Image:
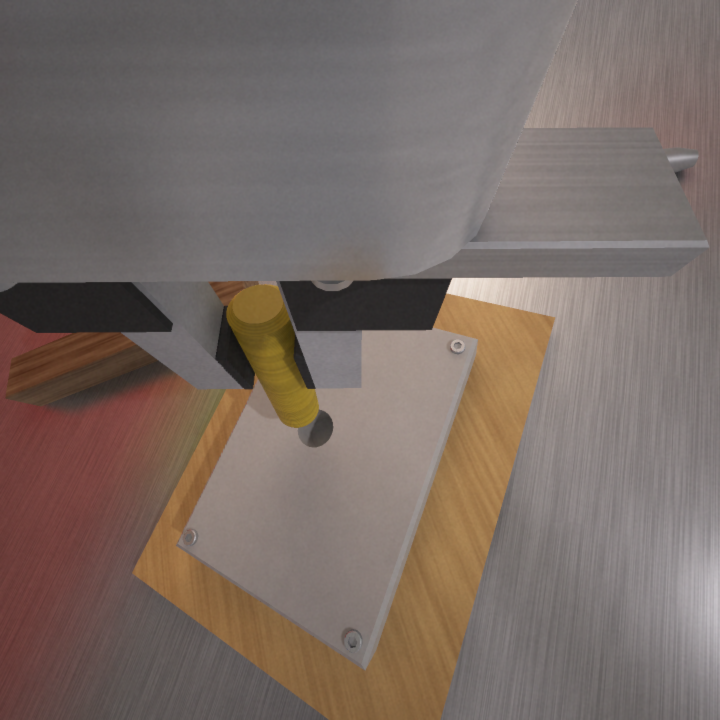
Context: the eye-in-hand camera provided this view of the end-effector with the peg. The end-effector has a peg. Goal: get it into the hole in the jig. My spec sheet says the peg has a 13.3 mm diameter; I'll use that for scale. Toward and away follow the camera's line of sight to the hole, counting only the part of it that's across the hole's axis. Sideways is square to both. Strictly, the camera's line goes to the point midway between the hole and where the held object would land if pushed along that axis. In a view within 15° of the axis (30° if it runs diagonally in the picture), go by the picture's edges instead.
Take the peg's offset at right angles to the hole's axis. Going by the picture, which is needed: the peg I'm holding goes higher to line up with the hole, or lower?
lower

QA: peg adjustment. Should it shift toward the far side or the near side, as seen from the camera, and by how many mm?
Near side, 1.5 mm

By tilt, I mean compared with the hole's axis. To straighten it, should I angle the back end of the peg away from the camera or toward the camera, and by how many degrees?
Away from the camera, 8 degrees

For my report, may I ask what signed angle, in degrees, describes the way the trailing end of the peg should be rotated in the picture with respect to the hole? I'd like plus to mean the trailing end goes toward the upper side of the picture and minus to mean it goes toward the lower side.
-15°
